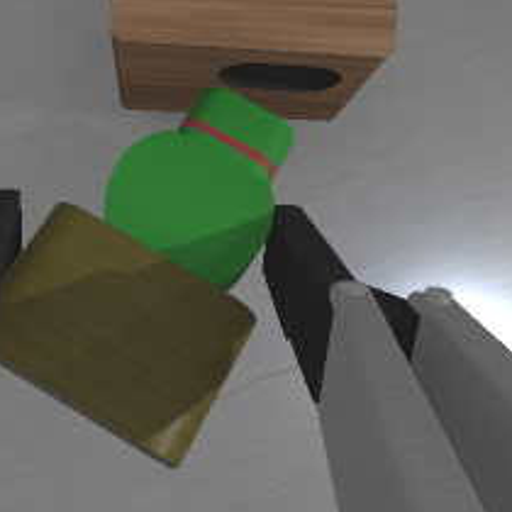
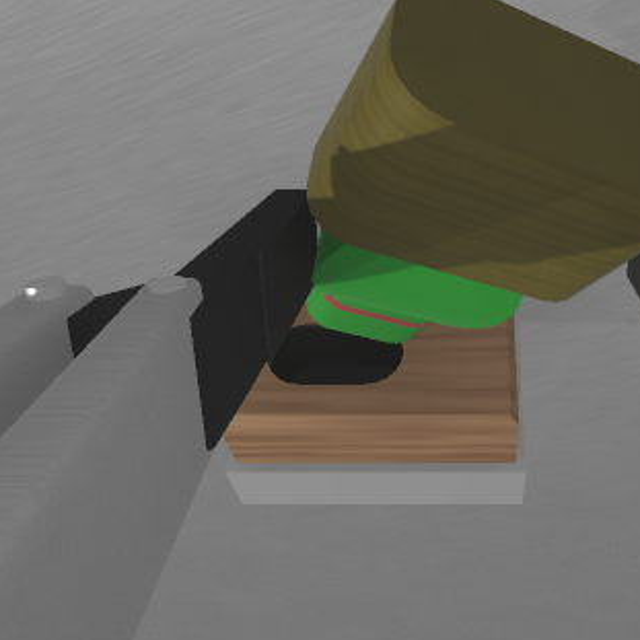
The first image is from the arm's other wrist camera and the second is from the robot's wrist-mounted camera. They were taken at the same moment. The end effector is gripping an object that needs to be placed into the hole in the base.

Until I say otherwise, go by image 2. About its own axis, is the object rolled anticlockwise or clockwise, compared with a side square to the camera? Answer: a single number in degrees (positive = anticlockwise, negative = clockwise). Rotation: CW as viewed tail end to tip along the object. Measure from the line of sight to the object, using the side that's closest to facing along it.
33

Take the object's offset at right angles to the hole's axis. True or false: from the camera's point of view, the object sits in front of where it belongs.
False

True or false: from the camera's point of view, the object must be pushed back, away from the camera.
False

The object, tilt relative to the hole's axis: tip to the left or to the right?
left

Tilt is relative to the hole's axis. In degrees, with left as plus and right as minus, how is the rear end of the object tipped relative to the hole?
-22°

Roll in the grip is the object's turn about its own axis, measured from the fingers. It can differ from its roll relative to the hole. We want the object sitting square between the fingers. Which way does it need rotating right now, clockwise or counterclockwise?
It needs rotating counterclockwise, by 4°.

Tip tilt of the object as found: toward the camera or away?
As found, the tip is tilted 22° away from the camera.

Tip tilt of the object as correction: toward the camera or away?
As correction, the tip should be tilted 22° toward the camera.

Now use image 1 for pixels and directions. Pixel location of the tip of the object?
[249, 116]

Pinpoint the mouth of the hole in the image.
[278, 78]

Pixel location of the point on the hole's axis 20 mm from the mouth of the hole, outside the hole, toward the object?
[276, 148]

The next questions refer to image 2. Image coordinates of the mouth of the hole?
[335, 353]

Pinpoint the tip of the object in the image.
[362, 311]

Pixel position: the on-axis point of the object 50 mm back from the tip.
[450, 221]

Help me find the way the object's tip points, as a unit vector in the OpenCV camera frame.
[-0.46, 0.44, 0.77]

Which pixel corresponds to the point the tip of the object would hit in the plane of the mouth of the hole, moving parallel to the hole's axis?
[366, 332]

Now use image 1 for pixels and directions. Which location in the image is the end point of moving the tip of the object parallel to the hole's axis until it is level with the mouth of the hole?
[250, 85]

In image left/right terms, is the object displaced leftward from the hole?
Yes

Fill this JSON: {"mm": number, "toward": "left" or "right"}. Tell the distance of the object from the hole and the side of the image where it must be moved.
{"mm": 7.9, "toward": "right"}

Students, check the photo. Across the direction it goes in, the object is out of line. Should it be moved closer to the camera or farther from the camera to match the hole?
Closer

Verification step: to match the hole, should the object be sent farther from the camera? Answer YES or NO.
NO
